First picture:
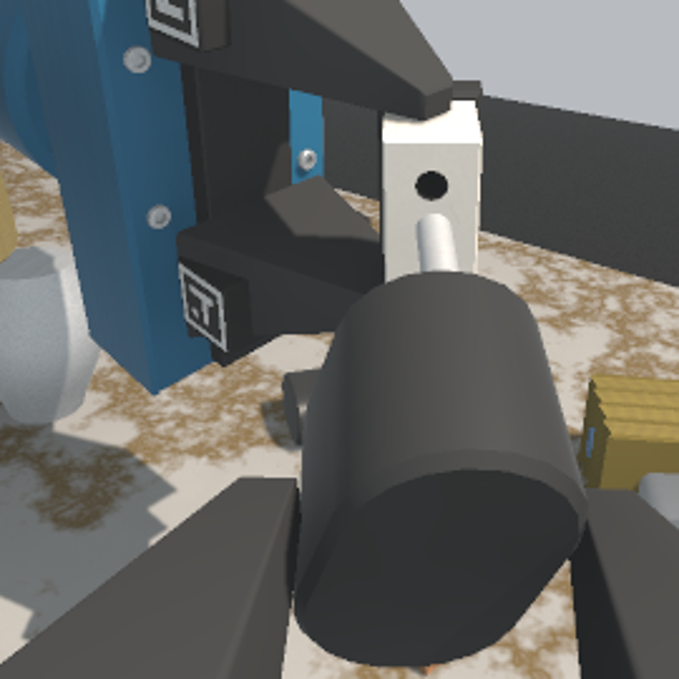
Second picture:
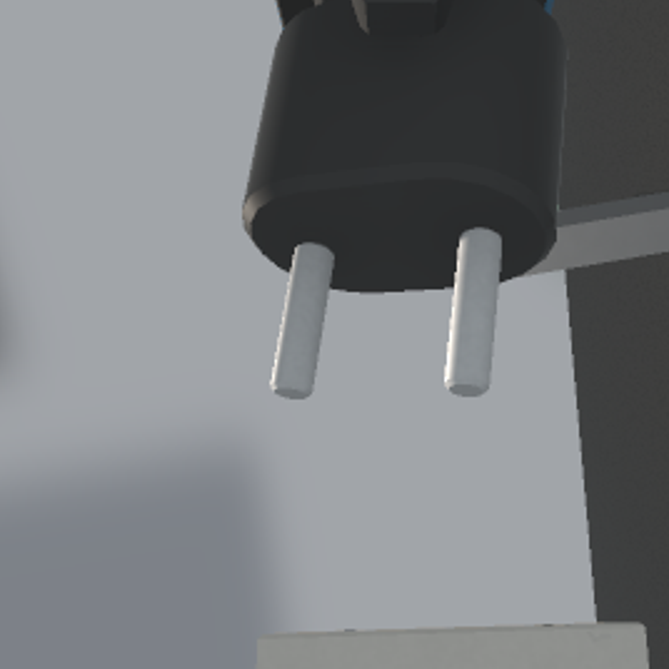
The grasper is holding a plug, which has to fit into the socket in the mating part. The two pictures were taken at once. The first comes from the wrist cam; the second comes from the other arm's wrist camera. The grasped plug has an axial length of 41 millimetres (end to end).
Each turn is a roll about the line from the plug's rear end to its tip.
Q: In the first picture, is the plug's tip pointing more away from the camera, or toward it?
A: away
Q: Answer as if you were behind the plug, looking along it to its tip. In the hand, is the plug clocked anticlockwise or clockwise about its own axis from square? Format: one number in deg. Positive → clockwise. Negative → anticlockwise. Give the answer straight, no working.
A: +19
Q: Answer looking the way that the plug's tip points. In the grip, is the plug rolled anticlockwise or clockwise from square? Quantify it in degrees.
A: clockwise, 19°
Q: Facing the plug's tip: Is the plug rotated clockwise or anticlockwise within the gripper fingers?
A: anticlockwise
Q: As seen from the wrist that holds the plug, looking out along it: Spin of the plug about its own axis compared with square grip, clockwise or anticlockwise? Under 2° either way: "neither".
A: clockwise
